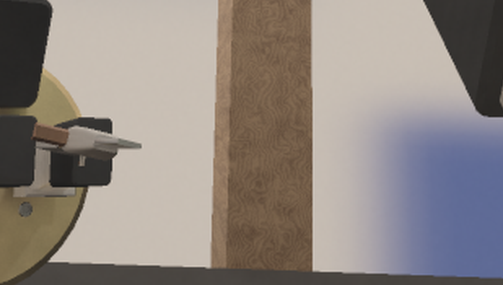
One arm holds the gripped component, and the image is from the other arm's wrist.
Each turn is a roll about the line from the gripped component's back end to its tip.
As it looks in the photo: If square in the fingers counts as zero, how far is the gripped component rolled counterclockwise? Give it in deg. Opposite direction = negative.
-11.0
